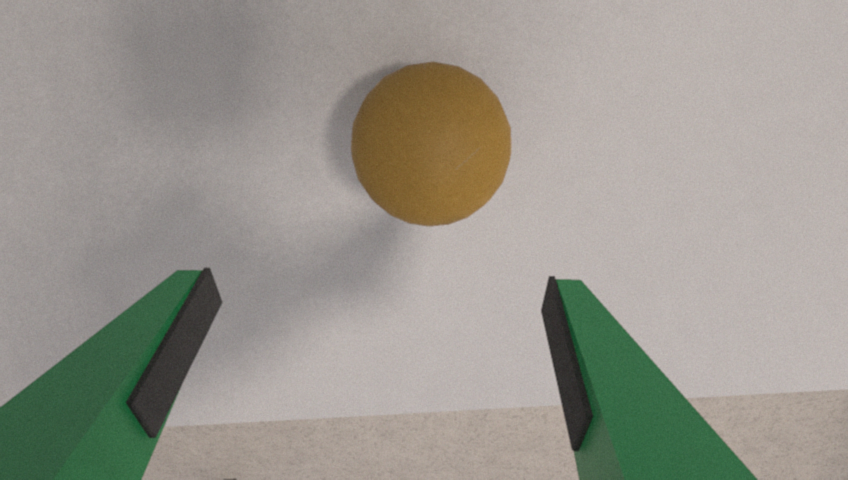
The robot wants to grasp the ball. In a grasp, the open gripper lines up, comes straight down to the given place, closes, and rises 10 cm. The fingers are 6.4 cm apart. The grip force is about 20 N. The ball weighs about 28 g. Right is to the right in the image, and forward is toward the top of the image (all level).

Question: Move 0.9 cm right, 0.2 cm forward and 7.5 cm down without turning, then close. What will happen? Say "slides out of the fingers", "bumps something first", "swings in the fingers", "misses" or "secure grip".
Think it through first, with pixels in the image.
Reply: Open fingertips: [330, 115] and [533, 119]
Their height above the table: 0.3 cm
Way in: clear.
The fingers overlap it by 4.2 cm from their tips.
Width at the pads: 4.4 cm
Once gripped, the pads press on it head-on.
Weight: about 28 g
Center of mass: [431, 146], 0.0 cm horizontally from the middle of where it's gripped
The pads can hold that.
Answer: secure grip

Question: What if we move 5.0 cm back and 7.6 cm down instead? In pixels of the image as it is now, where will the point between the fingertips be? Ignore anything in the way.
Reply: [407, 243]

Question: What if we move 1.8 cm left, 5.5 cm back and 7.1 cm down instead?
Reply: [360, 261]

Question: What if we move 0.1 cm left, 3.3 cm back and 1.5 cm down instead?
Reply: [390, 339]

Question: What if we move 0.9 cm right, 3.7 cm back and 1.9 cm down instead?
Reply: [427, 336]

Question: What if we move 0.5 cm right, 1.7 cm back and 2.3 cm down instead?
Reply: [411, 274]

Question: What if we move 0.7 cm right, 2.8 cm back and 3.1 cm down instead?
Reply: [421, 283]

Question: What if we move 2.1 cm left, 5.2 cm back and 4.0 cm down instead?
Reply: [336, 316]
